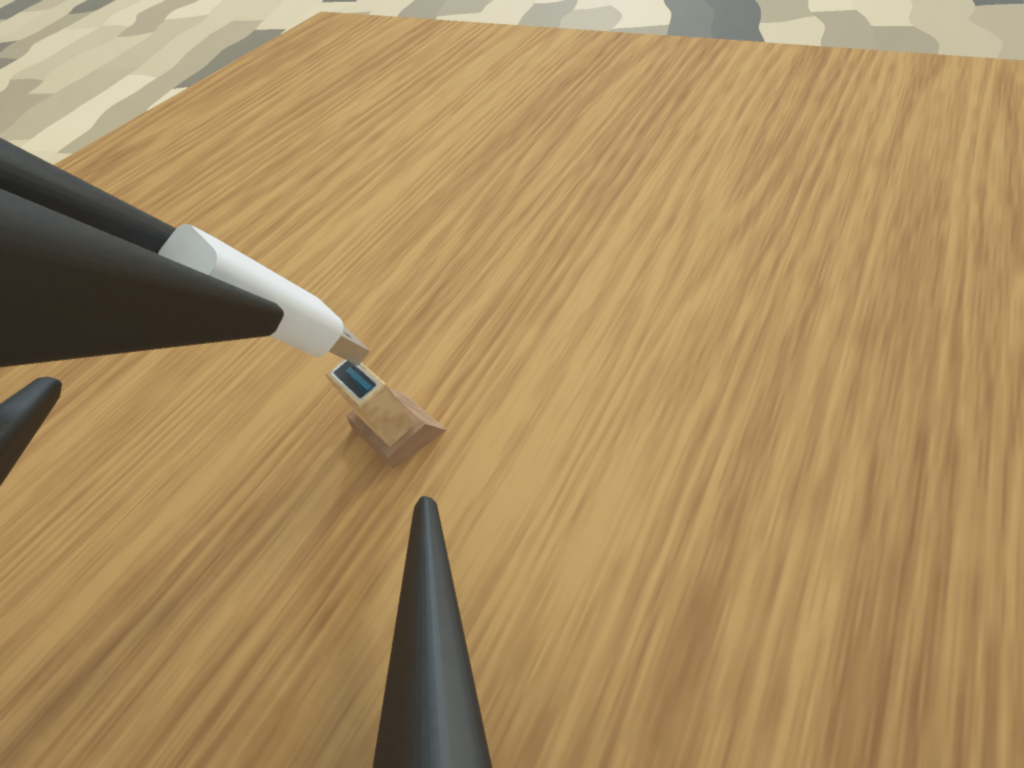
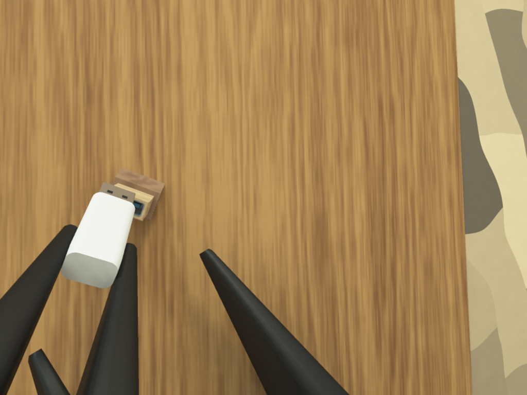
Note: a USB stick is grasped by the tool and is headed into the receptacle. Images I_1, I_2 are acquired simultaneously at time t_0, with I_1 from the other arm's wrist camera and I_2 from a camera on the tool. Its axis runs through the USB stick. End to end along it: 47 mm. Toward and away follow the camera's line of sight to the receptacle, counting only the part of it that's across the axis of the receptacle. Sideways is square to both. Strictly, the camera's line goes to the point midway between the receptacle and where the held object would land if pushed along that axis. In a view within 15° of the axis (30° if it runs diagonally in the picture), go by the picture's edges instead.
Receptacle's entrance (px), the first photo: (354, 378)
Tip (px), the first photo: (349, 344)
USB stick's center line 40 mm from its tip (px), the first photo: (217, 275)
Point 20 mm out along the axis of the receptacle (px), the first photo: (313, 324)
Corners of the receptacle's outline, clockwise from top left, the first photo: (332, 372), (348, 359), (377, 384), (360, 399)
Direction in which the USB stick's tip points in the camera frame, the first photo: [0.38, 0.26, 0.89]
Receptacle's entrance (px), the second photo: (126, 204)
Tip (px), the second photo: (118, 192)
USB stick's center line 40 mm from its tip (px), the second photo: (95, 255)
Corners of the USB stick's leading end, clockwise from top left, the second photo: (103, 181), (136, 193), (131, 202), (99, 191)
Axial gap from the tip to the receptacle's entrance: 6 mm
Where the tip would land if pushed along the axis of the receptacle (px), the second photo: (120, 190)
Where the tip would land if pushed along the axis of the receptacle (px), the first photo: (360, 359)
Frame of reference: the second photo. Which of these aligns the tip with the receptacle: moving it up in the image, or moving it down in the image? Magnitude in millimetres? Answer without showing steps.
Down, 5 mm
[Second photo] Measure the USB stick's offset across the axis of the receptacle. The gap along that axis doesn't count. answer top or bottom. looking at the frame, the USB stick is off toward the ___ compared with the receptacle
top
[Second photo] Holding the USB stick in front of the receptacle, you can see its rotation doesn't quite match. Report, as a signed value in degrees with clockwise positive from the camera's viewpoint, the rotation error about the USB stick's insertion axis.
+2 degrees
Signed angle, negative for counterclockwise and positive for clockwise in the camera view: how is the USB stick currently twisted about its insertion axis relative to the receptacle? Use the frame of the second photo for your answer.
2°
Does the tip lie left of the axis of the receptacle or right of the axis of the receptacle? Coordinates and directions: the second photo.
Left
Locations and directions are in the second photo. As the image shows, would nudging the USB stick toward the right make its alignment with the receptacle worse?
No
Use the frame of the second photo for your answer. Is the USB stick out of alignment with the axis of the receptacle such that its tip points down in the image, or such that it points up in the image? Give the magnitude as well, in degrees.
Up, 20°
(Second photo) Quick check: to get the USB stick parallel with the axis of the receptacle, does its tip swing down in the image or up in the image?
Down
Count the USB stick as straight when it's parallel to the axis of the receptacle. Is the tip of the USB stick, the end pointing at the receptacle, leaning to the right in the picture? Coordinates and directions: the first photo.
Yes
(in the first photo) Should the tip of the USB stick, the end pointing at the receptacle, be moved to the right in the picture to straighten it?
No
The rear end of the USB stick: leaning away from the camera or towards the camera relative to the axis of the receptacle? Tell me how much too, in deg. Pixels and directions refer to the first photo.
Towards, 10°
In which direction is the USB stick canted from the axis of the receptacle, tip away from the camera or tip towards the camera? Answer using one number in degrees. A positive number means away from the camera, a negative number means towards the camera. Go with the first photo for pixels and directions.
10
